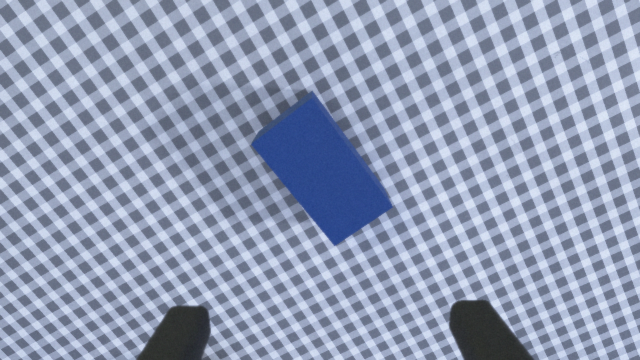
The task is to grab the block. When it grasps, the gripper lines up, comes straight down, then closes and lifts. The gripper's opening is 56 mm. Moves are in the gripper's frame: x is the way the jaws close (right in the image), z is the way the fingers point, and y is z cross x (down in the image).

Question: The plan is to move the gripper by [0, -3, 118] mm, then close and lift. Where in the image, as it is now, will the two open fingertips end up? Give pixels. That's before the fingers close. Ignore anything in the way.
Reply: [266, 164] and [378, 162]

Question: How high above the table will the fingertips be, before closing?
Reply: 6 mm

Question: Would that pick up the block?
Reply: Yes
